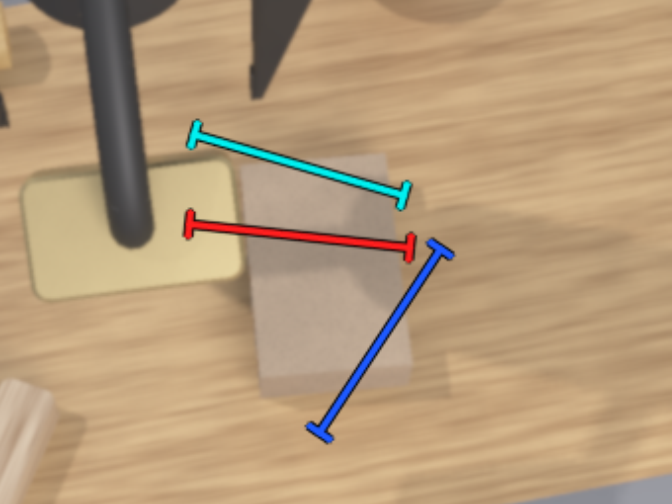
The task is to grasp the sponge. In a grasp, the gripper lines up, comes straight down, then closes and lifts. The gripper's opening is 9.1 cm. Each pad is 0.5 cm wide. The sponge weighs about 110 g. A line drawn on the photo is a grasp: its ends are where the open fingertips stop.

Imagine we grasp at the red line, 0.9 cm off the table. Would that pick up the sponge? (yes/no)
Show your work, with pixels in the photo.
Open fingertips: (189, 224) and (409, 247)
Way in: clear.
The fingers overlap it by 1.7 cm from their tips.
Width at the pads: 6.2 cm
Once gripped, the pads press on it about 15° from head-on.
Weight: about 110 g
Center of mass: (323, 274), 1.8 cm horizontally from the middle of where it's gripped
The pads can hold that.
Answer: yes
